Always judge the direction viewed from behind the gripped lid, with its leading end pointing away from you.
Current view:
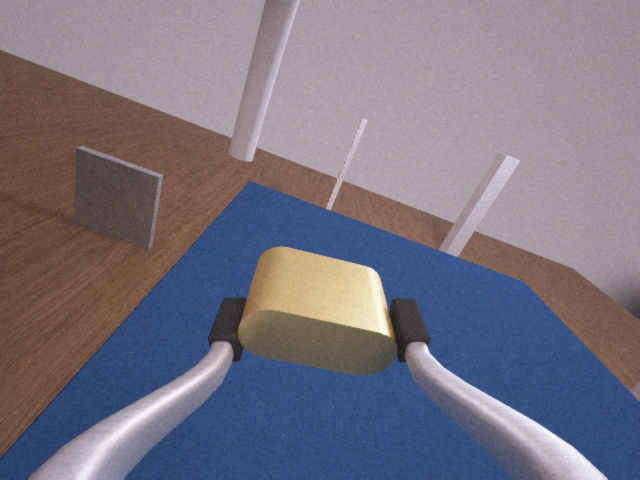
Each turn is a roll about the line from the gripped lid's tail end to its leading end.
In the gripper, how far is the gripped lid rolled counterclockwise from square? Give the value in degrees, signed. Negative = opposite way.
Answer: -15.9
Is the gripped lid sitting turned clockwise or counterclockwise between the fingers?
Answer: clockwise
